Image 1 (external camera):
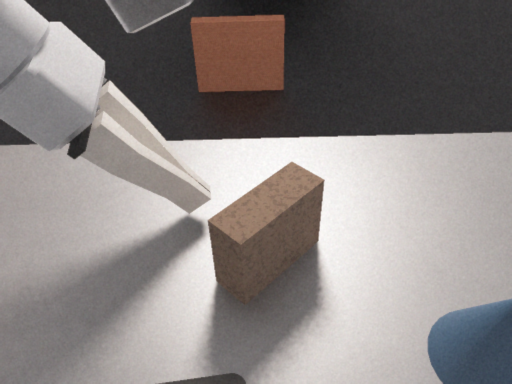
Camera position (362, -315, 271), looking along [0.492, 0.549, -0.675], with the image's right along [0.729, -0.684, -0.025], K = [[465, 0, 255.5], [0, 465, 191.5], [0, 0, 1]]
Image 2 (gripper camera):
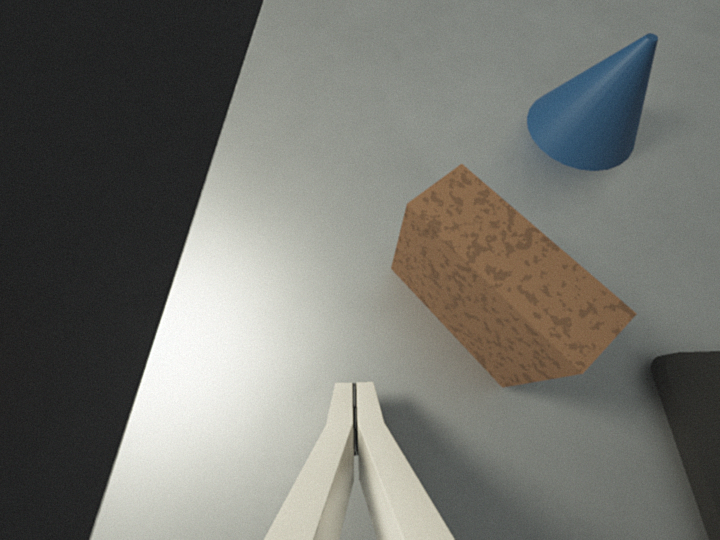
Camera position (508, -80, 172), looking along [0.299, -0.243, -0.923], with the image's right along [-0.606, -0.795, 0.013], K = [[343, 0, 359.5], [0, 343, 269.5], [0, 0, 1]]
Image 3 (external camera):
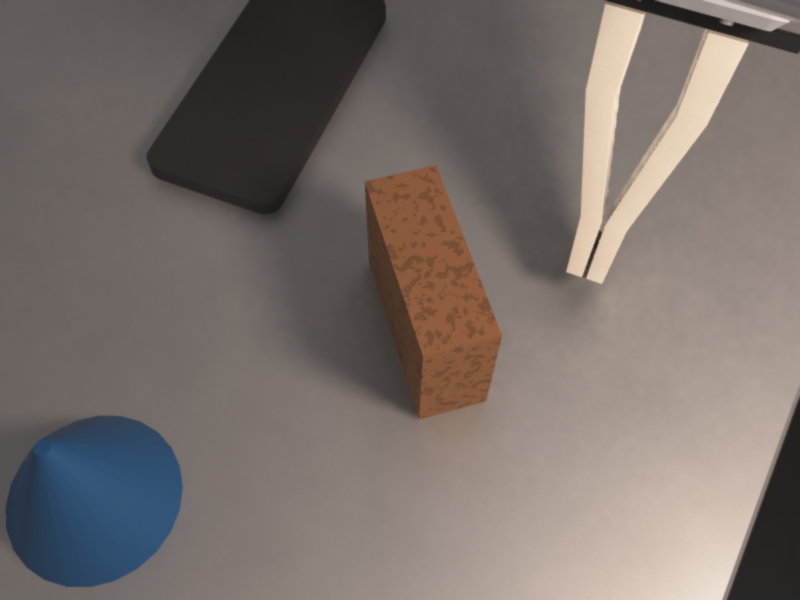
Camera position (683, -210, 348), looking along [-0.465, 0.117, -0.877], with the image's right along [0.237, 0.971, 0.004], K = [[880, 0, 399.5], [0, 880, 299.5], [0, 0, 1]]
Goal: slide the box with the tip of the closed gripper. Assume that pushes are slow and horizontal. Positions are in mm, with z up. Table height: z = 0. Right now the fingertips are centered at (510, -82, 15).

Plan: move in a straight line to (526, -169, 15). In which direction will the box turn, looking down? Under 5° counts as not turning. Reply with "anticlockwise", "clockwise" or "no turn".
clockwise
